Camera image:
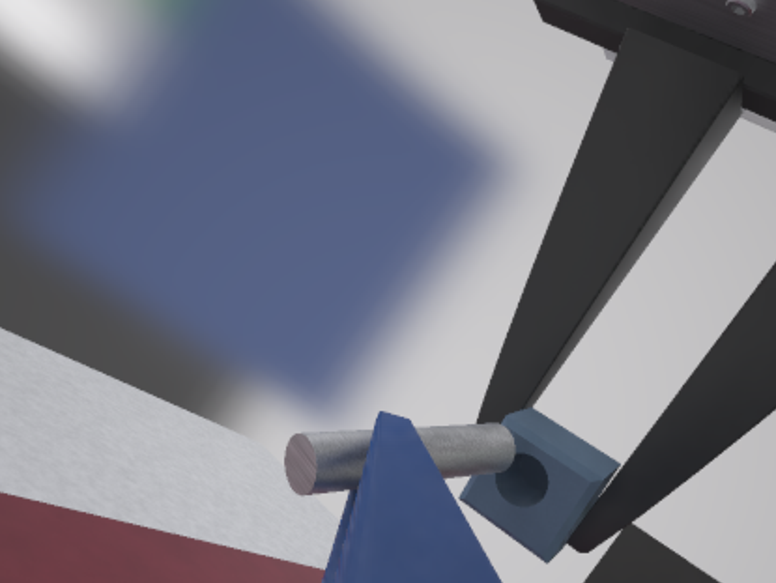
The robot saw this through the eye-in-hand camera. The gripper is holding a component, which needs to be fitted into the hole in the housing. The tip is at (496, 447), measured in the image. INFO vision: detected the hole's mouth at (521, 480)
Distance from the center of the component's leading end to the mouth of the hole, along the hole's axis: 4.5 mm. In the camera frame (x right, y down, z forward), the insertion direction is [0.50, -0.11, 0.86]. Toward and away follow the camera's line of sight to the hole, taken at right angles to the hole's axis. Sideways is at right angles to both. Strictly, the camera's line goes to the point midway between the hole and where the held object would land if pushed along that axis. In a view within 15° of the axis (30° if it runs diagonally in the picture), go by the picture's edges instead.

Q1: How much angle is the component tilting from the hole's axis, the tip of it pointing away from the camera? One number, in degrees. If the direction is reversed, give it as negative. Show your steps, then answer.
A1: Tip at (496, 447)
30 mm back along its center line: (379, 457)
If it were straight, that would be at (430, 475)
The difference has a component of 44.0 px away from the camera
At about 5.01 px/mm, that's 44.0 / 5.01 = 8.8 mm
Its back end leans asin(8.8 / 30) = 17° that way, so its tip points toward the camera
Final answer: -17
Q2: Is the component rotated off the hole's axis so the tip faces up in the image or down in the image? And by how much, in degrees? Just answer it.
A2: Down, 14°
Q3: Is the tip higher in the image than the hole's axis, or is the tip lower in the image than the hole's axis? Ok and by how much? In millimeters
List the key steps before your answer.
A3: Tip at (496, 447), hole at (521, 480)
Gap along the axis ≈ 4.5 mm
Pushed straight in, it lands at (503, 444)
Its miss has a component of 39.6 px up in the image
Scale that way ≈ 4.81 px/mm
Offset = 39.6 / 4.81 = 8.2 mm
Final answer: Higher, 8.2 mm
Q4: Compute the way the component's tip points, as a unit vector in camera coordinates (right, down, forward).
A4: [0.79, -0.03, 0.62]
